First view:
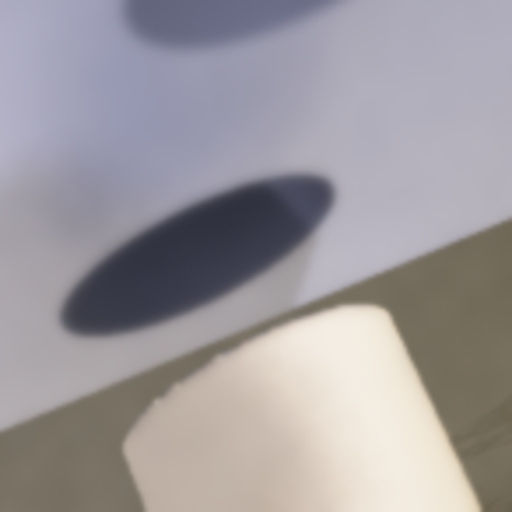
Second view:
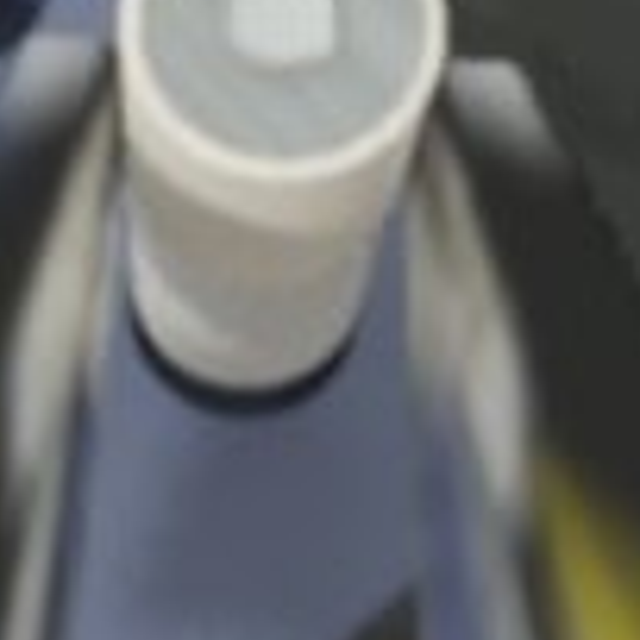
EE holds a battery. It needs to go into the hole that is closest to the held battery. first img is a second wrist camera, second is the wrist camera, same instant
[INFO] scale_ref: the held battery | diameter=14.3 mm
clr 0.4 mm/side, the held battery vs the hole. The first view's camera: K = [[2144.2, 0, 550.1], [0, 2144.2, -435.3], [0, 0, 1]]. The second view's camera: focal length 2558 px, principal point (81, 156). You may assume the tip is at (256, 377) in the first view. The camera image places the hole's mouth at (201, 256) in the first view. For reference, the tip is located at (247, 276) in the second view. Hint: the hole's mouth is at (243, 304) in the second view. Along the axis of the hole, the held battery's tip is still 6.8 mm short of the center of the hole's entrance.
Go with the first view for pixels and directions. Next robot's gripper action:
It's lined up and straight, so guide it straight in.
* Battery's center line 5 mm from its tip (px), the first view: (297, 471)
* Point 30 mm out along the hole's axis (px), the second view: (260, 184)
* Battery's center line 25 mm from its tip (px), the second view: (261, 171)
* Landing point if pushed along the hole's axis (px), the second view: (244, 299)
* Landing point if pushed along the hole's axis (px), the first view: (204, 256)
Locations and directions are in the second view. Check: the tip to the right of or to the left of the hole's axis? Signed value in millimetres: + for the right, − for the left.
0.0
